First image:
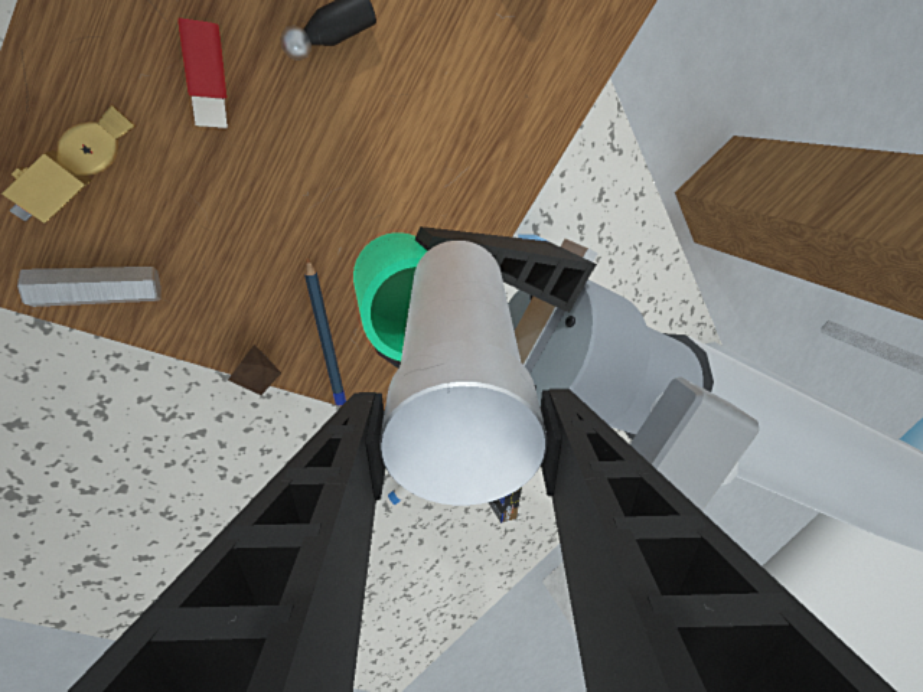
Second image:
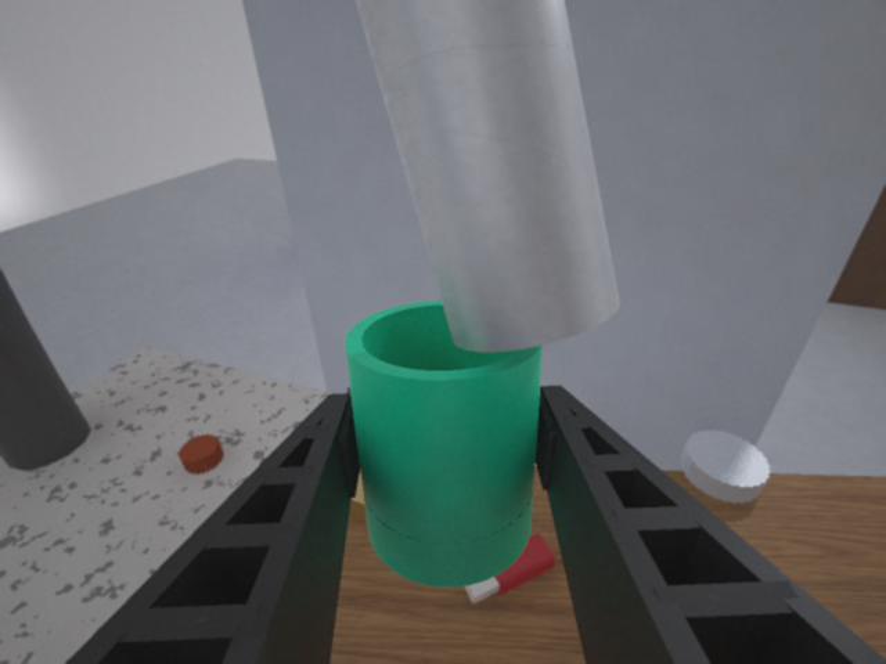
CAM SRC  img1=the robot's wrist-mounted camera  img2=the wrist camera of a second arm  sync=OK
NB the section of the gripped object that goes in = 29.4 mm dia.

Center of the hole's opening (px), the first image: (417, 312)
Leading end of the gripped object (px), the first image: (457, 282)
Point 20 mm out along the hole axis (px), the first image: (428, 333)
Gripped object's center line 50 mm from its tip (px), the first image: (460, 368)
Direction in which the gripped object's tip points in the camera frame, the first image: [-0.02, -0.54, 0.84]
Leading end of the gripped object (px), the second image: (532, 319)
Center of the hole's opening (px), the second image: (443, 332)
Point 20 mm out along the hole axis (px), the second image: (440, 229)
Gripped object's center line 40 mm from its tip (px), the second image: (476, 80)
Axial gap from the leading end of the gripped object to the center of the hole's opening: 5 mm
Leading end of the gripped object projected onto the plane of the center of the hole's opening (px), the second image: (531, 343)
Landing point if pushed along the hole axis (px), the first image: (454, 278)
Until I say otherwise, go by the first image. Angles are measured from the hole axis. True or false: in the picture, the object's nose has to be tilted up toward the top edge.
False
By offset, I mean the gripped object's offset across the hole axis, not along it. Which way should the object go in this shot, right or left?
It should go left.
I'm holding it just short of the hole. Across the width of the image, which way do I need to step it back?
To the left.
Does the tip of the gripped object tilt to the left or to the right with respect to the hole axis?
Right
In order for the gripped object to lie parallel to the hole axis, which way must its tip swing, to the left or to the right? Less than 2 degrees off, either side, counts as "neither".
Left
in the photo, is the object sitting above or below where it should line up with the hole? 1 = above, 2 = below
1
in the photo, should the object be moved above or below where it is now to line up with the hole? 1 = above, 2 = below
2
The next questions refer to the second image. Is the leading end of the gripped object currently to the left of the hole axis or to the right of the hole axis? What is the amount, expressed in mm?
Right, 17 mm
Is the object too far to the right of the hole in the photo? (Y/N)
Y
